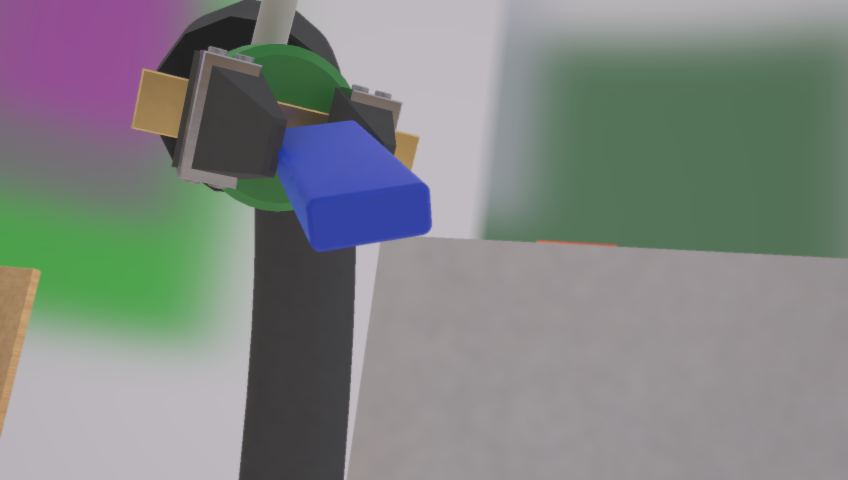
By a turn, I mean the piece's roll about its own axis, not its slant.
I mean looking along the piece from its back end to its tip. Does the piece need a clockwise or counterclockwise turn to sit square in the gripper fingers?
counterclockwise
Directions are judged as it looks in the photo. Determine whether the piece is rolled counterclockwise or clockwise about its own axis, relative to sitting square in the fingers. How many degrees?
counterclockwise, 21°
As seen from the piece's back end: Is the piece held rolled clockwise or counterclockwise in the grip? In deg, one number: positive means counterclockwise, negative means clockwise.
-21
